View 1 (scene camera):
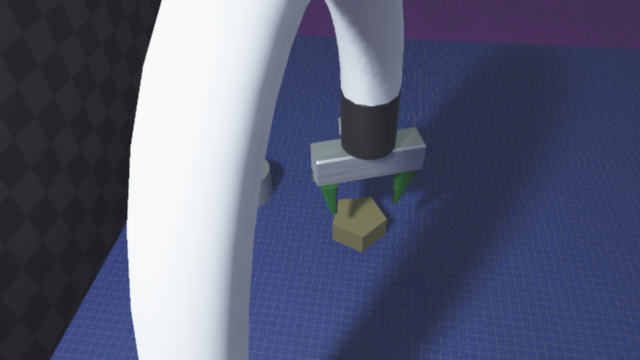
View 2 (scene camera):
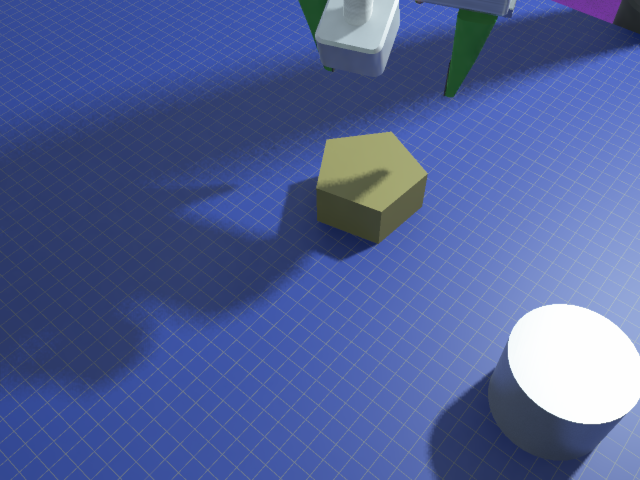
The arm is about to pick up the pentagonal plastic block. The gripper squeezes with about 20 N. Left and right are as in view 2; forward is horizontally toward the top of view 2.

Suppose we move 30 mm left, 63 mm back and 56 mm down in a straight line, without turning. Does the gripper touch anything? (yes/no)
no
